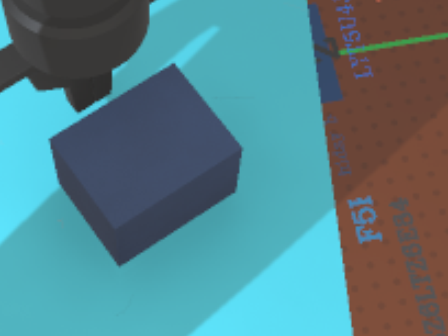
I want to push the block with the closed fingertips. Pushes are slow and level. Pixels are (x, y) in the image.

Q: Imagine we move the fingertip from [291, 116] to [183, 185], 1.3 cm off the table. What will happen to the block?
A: It slides, and turns clockwise by about 20° (seen from above).

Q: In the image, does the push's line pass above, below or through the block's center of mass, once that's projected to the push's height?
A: Below it

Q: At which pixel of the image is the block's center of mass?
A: [146, 166]
